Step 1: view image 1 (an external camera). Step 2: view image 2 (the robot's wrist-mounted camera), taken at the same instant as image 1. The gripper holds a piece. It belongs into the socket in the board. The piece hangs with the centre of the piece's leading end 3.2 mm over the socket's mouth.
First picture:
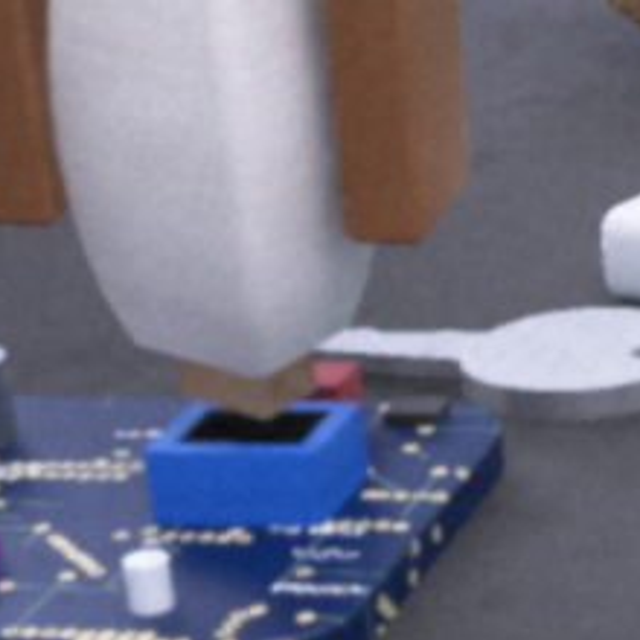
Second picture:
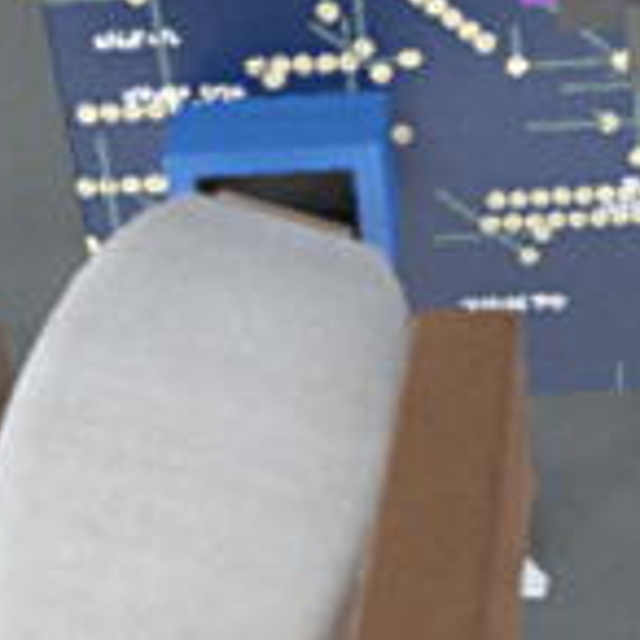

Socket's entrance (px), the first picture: [253, 426]
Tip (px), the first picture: [248, 393]
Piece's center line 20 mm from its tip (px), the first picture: [224, 188]
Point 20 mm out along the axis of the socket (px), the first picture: [224, 216]
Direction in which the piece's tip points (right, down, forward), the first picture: [0.07, 0.83, 0.55]
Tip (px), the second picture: [274, 244]
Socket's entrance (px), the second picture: [280, 218]
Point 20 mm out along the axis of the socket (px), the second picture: [244, 403]
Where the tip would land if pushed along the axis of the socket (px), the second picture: [280, 218]
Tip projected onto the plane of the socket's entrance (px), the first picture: [253, 426]
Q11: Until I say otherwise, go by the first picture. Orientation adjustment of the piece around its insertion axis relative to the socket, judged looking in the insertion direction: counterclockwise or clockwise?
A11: counterclockwise
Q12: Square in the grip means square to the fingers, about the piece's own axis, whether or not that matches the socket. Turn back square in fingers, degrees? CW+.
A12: -21°
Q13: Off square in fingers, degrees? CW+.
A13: +21°
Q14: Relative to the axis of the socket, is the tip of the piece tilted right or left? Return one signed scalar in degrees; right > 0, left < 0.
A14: -1
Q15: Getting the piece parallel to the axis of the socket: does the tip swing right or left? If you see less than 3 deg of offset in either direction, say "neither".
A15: neither
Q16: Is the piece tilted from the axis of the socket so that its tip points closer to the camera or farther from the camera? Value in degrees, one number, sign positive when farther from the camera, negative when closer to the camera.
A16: 6
